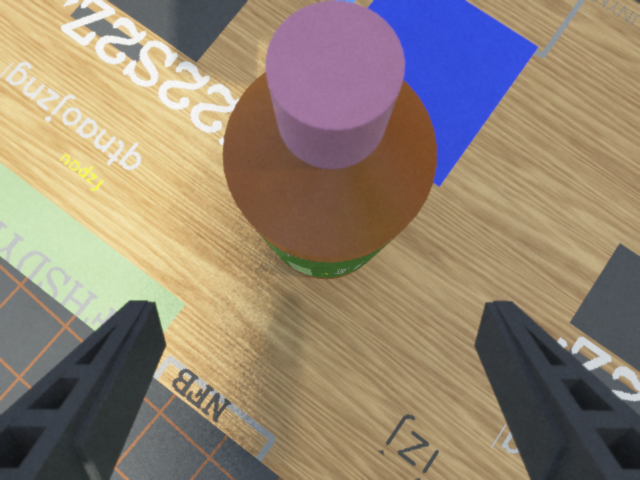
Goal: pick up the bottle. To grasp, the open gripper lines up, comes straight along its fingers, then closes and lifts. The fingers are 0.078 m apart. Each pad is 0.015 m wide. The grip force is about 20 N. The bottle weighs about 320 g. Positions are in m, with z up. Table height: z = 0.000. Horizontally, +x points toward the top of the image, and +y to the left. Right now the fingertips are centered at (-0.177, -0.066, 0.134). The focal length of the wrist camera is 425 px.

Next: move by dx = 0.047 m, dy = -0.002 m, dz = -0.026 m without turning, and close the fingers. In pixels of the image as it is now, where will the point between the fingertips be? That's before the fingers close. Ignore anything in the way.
(326, 172)

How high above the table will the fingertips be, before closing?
0.108 m

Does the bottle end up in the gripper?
Yes.

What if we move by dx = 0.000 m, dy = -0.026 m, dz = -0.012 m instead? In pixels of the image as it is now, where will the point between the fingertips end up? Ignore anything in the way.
(415, 321)

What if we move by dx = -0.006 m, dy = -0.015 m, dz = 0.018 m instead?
(393, 358)
